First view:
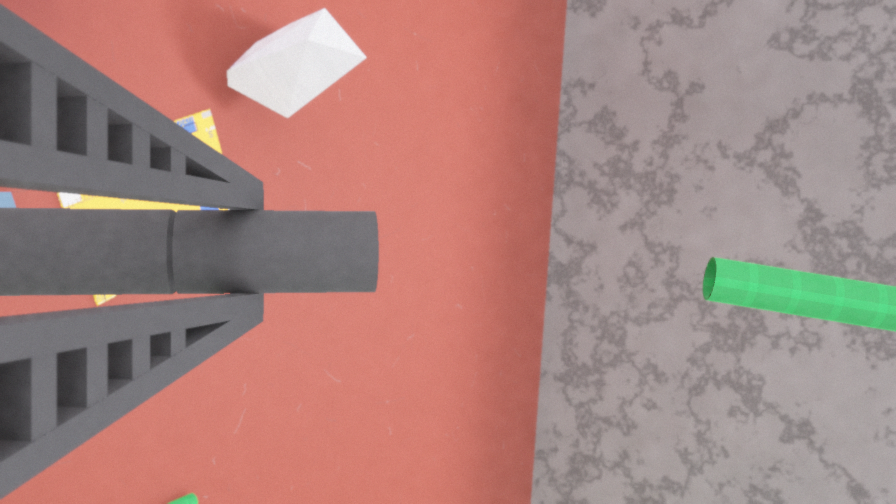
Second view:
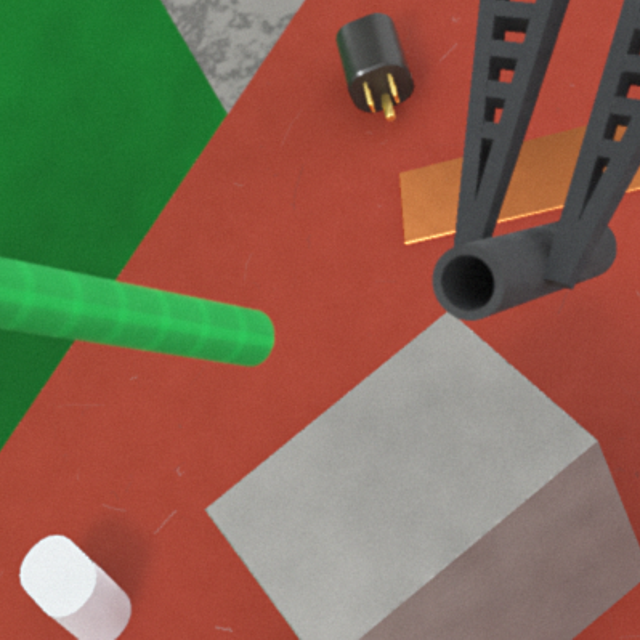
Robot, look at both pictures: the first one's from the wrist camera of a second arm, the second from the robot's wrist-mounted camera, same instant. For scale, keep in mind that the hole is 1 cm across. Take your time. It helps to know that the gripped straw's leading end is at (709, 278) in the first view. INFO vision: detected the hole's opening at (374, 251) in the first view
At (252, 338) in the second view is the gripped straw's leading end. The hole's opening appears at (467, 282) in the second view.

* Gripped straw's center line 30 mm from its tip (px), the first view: (876, 305)
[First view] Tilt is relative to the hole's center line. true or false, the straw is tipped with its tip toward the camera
false
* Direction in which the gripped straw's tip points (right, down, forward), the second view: [0.69, 0.17, 0.70]
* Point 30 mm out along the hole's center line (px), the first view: (548, 251)
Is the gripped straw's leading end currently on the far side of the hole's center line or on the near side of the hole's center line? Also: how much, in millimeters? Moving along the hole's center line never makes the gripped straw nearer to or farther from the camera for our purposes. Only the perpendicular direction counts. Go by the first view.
Far side, 1.1 mm
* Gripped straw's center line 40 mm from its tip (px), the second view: (35, 299)
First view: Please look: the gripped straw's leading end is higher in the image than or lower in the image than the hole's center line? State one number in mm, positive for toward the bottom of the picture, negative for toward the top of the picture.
4.9
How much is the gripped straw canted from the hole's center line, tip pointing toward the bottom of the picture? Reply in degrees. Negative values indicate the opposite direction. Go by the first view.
-10
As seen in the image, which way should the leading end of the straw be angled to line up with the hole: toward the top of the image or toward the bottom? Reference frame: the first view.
bottom
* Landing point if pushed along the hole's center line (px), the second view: (441, 282)
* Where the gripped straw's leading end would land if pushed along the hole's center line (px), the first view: (374, 280)
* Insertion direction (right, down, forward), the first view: [-0.98, 0.00, -0.19]
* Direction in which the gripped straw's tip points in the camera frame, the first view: [-0.99, -0.16, 0.05]
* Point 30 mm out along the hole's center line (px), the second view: (387, 307)
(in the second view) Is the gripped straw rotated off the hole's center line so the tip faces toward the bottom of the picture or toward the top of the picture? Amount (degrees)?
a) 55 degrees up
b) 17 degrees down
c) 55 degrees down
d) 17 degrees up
b
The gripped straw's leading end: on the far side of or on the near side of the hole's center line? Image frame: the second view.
Far side
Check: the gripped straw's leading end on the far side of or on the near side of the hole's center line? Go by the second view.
Far side
